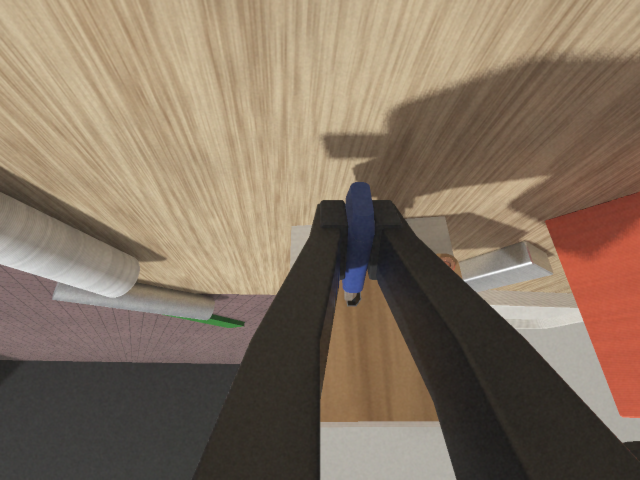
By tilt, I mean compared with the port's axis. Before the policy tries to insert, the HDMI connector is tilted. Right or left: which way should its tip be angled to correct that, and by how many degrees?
Right, 6 degrees
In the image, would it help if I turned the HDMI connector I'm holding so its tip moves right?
Yes
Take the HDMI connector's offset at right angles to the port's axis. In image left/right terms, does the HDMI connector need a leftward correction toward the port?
No
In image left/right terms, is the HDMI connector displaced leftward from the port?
Yes
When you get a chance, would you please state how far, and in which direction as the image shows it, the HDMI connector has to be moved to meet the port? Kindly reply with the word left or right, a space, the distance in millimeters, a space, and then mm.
right 1.4 mm
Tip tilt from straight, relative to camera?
15° toward the camera.
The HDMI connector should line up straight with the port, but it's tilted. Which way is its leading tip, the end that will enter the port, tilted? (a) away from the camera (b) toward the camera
b
